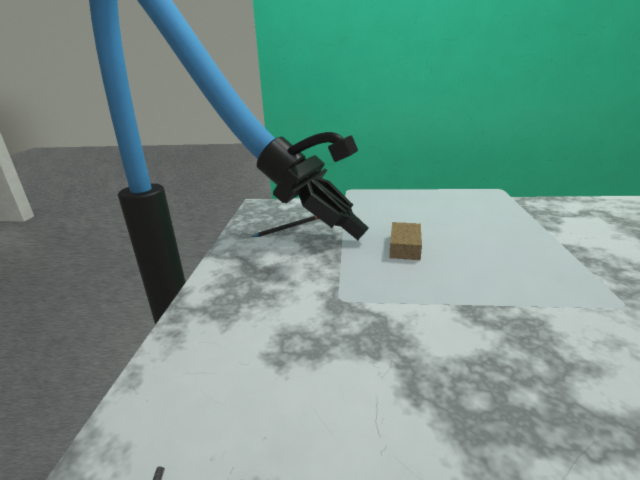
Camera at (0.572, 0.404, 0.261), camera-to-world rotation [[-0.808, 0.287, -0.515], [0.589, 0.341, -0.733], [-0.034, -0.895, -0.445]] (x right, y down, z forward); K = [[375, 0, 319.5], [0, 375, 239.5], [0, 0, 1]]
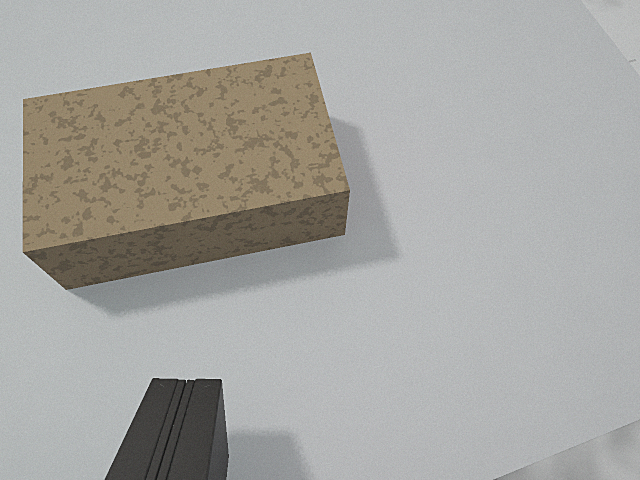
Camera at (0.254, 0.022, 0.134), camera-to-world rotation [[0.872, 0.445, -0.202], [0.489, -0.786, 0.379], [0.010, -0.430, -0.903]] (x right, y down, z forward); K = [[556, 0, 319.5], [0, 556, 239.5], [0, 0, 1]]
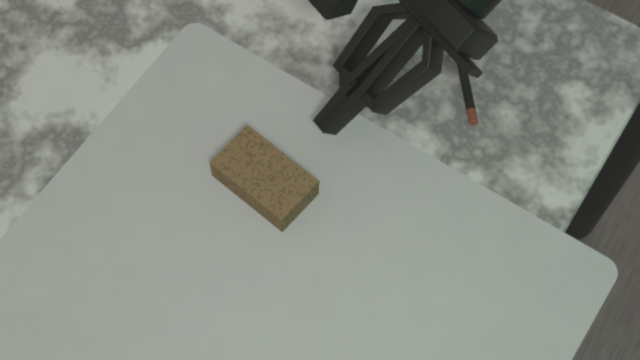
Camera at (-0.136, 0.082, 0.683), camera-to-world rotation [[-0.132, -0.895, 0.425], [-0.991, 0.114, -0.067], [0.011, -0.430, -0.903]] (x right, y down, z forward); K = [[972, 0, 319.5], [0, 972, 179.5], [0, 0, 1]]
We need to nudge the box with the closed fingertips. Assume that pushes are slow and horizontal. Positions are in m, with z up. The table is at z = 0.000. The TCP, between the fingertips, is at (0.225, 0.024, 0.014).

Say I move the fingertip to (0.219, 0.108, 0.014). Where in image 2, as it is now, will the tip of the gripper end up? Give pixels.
(355, 121)

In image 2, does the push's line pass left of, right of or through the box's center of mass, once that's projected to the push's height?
Right of it

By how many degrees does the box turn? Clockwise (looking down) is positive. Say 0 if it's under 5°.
-33
